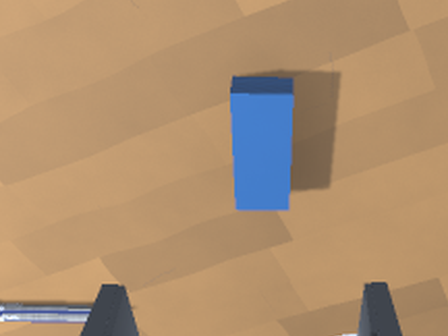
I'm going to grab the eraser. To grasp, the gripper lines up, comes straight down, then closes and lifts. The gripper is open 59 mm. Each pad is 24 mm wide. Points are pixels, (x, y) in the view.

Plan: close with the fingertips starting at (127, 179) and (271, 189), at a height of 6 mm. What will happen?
A finger hits the eraser on the way in.
